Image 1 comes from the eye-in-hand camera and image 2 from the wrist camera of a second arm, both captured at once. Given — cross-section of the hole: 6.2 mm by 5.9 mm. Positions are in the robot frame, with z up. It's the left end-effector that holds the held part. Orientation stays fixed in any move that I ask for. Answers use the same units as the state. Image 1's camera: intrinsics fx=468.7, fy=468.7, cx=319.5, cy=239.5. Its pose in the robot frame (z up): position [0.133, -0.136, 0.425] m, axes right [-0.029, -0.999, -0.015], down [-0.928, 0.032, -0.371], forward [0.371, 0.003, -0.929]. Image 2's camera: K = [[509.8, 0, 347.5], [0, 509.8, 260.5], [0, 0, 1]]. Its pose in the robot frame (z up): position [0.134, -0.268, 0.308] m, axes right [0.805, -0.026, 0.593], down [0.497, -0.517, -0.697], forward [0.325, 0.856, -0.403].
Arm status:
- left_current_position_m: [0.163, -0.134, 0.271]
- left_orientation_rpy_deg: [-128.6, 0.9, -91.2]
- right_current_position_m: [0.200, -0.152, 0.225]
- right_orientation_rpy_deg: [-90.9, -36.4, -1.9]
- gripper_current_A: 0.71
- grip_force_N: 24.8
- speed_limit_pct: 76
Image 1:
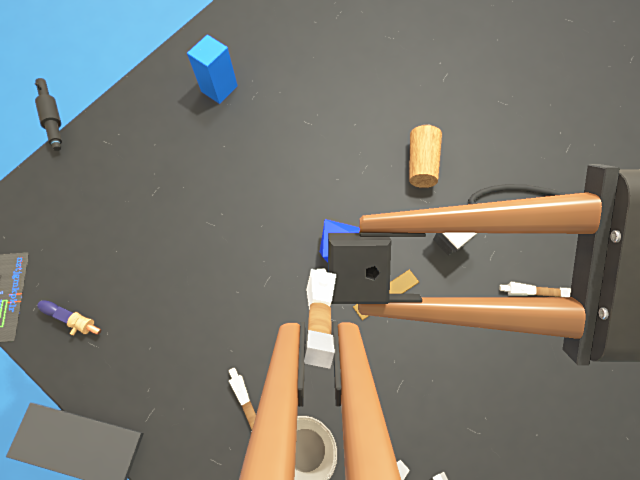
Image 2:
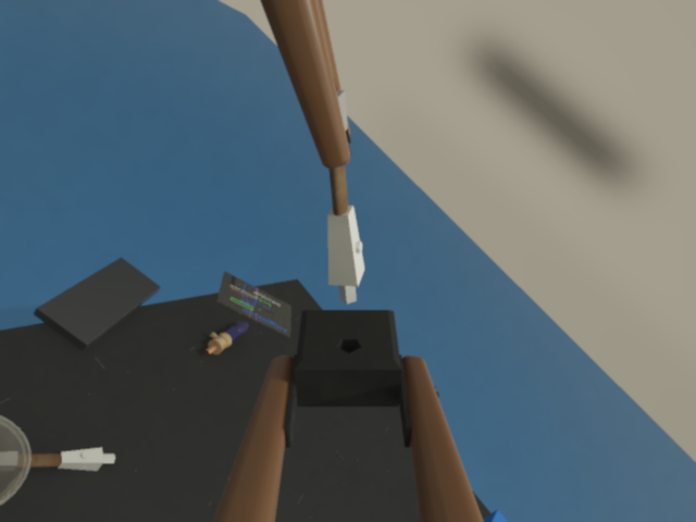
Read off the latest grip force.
24.8 N
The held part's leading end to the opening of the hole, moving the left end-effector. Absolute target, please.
[0.163, -0.156, 0.270]
